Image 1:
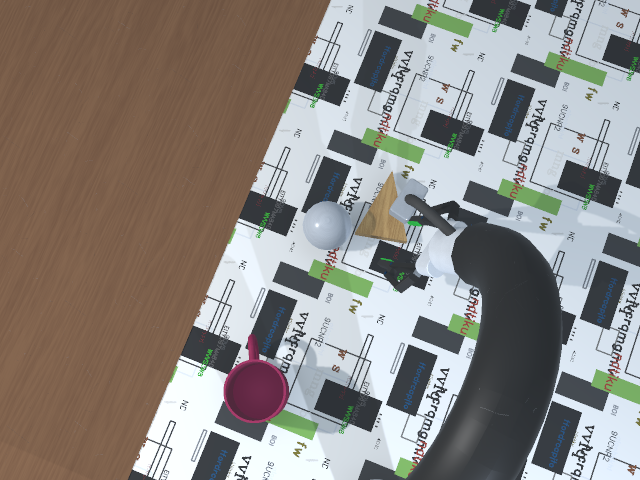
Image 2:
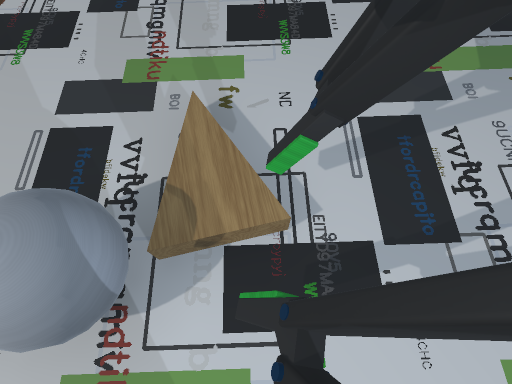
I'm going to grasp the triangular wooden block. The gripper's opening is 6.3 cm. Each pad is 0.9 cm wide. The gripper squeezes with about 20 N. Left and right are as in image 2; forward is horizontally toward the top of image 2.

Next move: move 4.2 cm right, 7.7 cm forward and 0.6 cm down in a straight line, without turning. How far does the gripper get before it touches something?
All the way
